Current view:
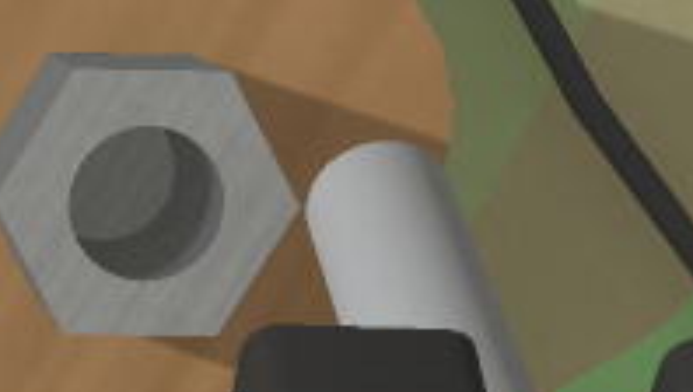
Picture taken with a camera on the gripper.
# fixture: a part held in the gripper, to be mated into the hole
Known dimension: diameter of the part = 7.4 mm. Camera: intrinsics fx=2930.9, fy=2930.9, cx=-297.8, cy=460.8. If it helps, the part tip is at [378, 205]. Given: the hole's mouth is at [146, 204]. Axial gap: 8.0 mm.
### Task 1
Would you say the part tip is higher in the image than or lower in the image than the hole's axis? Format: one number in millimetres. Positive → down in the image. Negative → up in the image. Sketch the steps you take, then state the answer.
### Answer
Tip at [378, 205], hole at [146, 204]
Gap along the axis ≈ 8.0 mm
Pushed straight in, it lands at [345, 188]
Its miss has a component of 15.8 px up in the image
Scale that way ≈ 18.33 px/mm
Offset = 15.8 / 18.33 = 0.9 mm
=> -0.9
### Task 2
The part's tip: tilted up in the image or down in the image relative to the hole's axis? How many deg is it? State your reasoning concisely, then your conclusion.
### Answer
Tip at [378, 205]
10 mm back along its center line: [413, 301]
If it were straight, that would be at [424, 229]
The difference has a component of 74.0 px down in the image
At about 20.44 px/mm, that's 74.0 / 20.44 = 3.6 mm
Its tail end leans asin(3.6 / 10) = 21° that way, so its tip points up in the image
=> up, 21°
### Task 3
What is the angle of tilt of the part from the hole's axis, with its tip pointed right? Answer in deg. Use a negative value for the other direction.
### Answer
1
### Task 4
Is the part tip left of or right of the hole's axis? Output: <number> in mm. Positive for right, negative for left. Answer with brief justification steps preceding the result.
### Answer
Tip at [378, 205], hole at [146, 204]
Gap along the axis ≈ 8.0 mm
Pushed straight in, it lands at [345, 188]
Its miss has a component of 198.6 px right
Scale that way ≈ 18.37 px/mm
Offset = 198.6 / 18.37 = 10.8 mm
=> 10.8
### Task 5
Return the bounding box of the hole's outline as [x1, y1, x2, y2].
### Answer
[68, 126, 223, 280]
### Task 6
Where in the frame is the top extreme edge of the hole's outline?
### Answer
[148, 126]
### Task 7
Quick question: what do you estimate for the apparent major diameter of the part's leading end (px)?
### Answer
147 px
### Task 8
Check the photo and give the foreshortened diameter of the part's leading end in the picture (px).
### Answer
123 px
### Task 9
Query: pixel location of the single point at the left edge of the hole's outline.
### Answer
[68, 204]
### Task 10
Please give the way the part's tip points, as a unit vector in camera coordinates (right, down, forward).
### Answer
[0.02, -0.54, 0.84]
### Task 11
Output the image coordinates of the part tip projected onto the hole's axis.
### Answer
[169, 222]
